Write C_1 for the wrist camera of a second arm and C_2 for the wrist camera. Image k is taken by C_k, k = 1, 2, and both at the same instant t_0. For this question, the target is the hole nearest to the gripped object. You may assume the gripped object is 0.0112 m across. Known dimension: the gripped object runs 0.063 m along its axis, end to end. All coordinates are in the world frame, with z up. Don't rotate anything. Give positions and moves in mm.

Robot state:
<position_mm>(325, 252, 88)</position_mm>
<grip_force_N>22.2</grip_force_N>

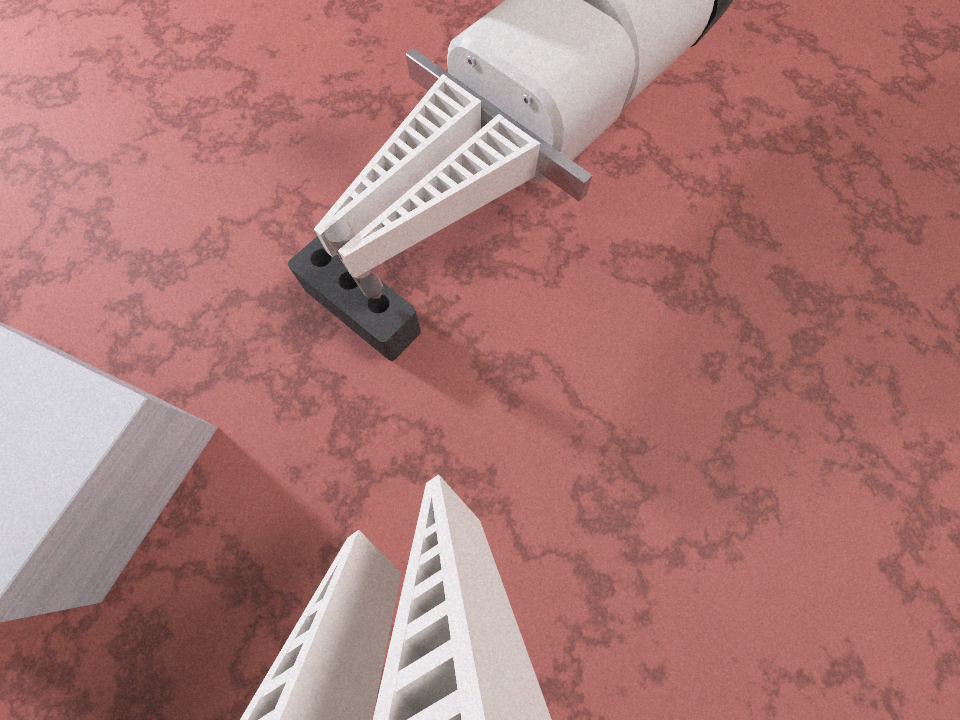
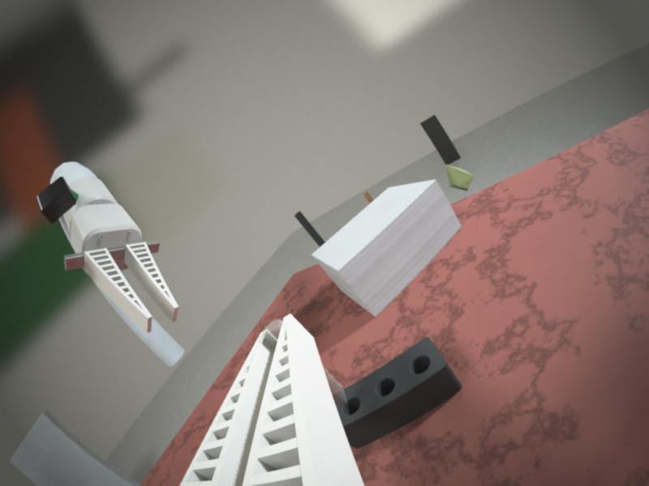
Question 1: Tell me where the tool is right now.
(325, 252, 88)

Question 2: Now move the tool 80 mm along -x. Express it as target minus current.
(-80, 0, 0)

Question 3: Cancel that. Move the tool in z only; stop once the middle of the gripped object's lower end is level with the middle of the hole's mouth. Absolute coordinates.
(325, 252, 81)
